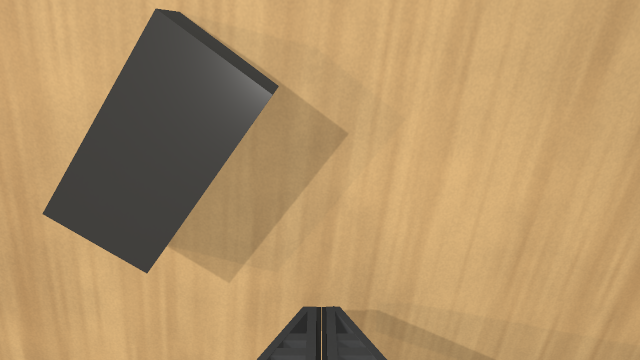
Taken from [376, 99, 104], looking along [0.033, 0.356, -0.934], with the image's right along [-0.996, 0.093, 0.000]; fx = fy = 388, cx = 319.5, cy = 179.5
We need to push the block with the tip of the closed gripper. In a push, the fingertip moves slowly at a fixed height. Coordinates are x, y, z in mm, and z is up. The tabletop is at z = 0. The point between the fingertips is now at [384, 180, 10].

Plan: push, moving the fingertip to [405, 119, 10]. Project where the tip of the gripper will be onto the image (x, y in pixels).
[210, 130]

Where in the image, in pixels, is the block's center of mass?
[162, 149]

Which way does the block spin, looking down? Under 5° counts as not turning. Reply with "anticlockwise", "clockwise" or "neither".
anticlockwise

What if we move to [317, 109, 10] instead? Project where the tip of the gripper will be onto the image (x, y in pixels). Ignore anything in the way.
[581, 54]
